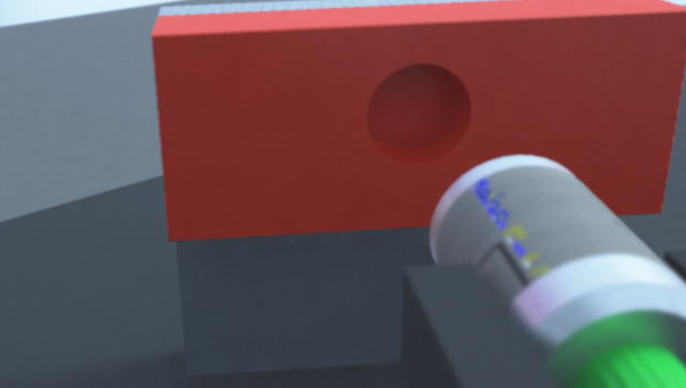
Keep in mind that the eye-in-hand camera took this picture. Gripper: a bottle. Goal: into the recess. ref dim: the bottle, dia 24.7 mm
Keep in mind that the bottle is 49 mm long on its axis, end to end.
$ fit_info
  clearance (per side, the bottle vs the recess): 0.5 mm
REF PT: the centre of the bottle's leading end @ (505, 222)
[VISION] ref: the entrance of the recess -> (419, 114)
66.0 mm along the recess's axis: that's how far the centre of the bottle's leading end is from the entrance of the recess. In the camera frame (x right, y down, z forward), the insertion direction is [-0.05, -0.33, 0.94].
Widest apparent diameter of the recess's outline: 107 px
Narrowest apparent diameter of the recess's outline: 96 px
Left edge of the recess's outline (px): (366, 115)
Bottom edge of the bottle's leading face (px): (496, 278)
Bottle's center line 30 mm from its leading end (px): (596, 348)
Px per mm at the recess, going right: 4.1
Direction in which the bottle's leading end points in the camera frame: [-0.04, -0.36, 0.93]
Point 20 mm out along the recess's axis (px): (443, 144)
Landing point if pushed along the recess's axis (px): (401, 96)

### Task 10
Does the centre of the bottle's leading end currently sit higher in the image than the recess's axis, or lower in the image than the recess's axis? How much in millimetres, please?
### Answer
Higher, 5 mm

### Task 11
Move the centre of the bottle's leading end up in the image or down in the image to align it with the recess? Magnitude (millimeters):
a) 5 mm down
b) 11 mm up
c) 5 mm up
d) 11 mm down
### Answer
a

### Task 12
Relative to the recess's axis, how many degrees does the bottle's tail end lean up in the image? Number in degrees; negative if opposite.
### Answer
-2

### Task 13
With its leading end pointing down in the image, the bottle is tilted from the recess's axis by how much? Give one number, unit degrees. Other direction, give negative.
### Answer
-2

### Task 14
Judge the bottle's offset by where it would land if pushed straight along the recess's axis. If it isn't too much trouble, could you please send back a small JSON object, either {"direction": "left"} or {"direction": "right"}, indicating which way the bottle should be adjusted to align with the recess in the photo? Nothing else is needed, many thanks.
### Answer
{"direction": "right"}

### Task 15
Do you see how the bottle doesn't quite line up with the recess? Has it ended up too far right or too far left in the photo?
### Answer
It's ended up too far left.
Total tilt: 2°
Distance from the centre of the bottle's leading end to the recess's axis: 7 mm
